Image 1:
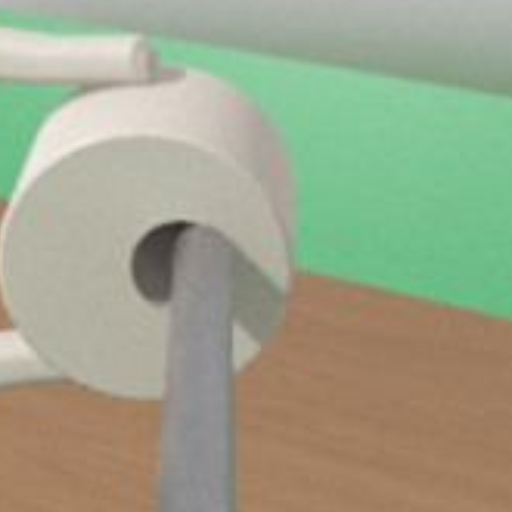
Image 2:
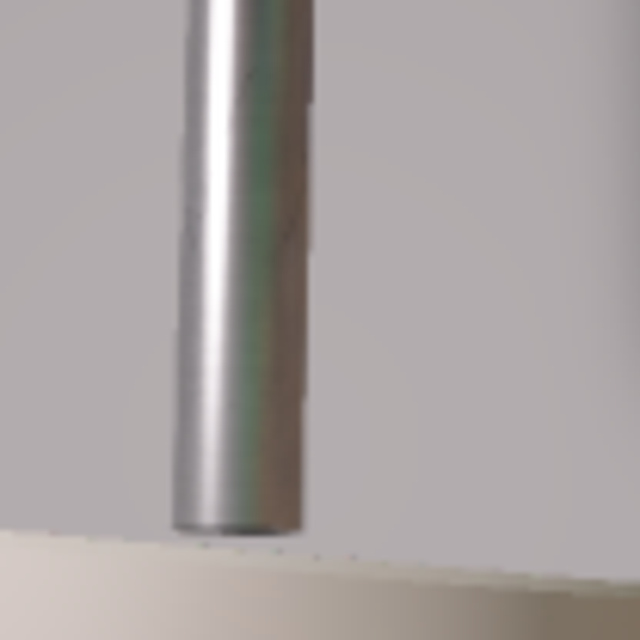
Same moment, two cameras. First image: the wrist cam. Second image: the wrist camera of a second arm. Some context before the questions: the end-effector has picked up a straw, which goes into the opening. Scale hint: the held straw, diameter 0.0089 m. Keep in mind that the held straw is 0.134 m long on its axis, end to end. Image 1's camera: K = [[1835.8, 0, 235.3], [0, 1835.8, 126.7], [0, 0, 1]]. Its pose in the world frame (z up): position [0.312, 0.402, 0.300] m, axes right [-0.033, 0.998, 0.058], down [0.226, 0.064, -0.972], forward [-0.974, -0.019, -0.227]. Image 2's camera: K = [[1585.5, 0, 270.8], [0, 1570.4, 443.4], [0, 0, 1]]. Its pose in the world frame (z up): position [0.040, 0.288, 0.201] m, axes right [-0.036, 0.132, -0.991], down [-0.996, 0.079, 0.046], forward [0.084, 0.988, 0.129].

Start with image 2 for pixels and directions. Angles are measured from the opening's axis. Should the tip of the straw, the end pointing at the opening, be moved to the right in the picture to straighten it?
No
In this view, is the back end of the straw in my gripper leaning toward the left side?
Yes
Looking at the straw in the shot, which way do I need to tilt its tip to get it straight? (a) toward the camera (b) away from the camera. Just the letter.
b
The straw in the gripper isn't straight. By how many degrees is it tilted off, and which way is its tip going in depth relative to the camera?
3°, tip toward the camera
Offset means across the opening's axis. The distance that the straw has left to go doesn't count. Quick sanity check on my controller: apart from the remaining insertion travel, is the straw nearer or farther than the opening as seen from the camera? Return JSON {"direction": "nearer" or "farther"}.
{"direction": "farther"}
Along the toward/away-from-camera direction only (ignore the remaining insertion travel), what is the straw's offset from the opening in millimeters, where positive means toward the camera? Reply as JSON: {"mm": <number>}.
{"mm": -4}
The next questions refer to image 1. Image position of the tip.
(202, 252)
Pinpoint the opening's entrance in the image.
(181, 267)
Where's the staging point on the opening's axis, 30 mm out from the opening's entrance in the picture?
(166, 357)
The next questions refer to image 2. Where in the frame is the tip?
(237, 531)
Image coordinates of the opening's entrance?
(280, 553)
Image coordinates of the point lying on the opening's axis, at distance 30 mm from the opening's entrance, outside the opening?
(317, 101)
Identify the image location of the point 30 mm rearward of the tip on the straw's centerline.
(248, 101)
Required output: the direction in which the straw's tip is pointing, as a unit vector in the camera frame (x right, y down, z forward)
[-0.02, 0.99, -0.12]
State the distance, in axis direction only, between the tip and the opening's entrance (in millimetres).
1 mm
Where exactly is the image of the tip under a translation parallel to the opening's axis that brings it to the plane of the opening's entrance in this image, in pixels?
(235, 549)
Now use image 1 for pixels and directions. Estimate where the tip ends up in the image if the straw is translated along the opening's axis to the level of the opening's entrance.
(202, 249)
